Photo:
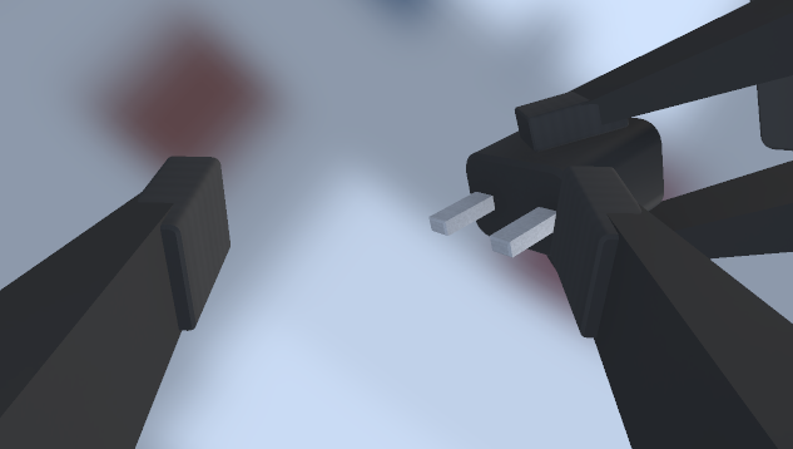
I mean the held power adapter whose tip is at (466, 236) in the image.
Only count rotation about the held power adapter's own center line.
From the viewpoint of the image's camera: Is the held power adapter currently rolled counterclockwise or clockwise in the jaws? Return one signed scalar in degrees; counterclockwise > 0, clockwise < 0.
-5
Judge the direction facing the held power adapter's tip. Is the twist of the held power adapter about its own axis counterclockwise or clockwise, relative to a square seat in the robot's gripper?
Clockwise
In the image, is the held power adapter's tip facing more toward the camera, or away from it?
Toward
